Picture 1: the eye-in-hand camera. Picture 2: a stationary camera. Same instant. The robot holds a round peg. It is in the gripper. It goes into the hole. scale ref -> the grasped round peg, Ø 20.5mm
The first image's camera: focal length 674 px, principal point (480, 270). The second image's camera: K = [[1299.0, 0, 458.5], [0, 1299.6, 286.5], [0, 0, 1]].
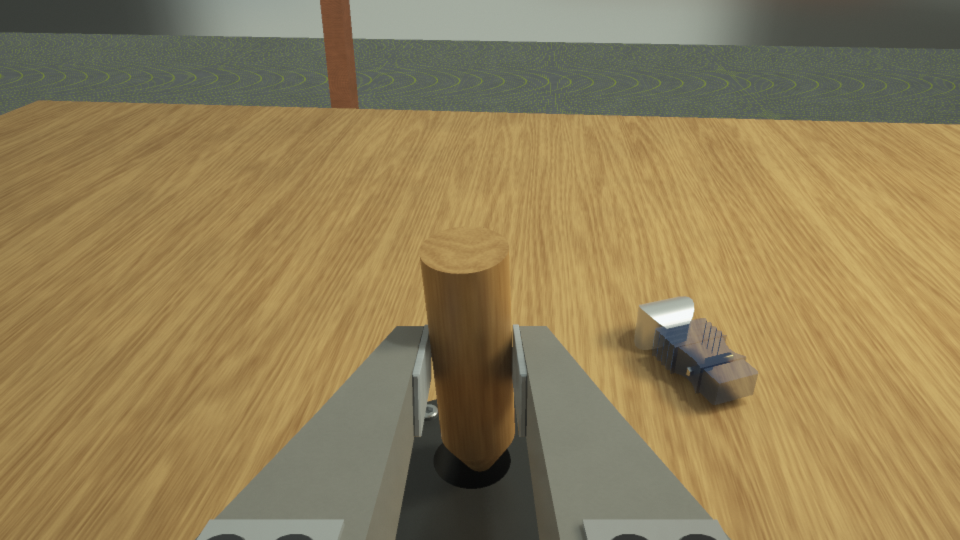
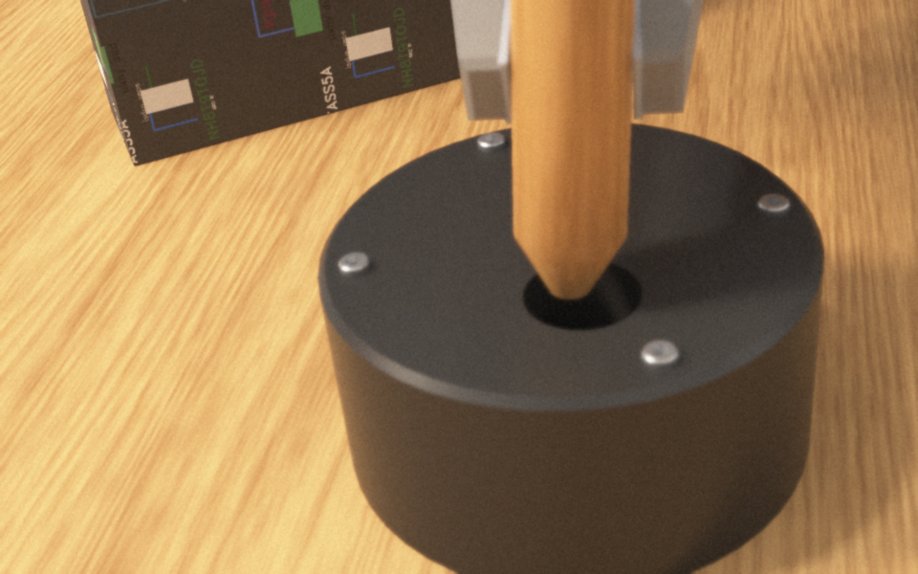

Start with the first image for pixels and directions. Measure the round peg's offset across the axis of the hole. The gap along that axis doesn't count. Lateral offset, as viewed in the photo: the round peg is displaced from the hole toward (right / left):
Right

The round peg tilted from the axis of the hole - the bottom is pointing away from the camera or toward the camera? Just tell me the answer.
away

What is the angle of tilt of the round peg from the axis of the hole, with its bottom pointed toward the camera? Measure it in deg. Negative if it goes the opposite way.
-4

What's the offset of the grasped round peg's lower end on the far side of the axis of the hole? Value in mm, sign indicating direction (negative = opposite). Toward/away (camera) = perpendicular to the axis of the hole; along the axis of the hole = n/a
-1.2

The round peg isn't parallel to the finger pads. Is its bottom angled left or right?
right

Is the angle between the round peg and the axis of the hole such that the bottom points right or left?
right

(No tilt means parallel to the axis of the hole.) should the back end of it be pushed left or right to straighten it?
right
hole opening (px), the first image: (472, 459)
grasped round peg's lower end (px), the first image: (480, 460)
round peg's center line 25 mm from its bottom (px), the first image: (475, 397)
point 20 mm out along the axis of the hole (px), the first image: (471, 405)
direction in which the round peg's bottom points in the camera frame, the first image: [0.05, 0.83, 0.55]
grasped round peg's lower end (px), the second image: (569, 288)
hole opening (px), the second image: (582, 294)
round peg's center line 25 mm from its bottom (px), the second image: (570, 167)
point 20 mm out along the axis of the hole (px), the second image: (577, 202)
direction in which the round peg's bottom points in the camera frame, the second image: [0.04, 0.85, 0.52]
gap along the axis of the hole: 0.5 mm
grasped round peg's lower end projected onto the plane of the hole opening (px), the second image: (569, 290)
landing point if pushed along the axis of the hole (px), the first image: (480, 462)

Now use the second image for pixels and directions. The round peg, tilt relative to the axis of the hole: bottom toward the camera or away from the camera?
toward

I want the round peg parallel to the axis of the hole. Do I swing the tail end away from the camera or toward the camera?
toward
